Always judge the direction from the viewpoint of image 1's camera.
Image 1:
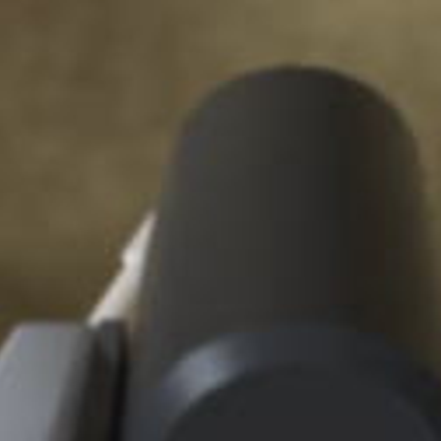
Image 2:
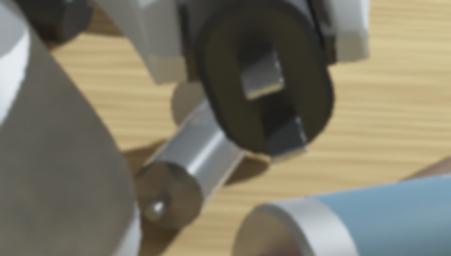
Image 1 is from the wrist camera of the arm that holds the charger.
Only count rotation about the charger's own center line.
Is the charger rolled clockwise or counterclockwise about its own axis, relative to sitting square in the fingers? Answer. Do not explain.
Clockwise
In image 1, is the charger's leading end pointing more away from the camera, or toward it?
Away
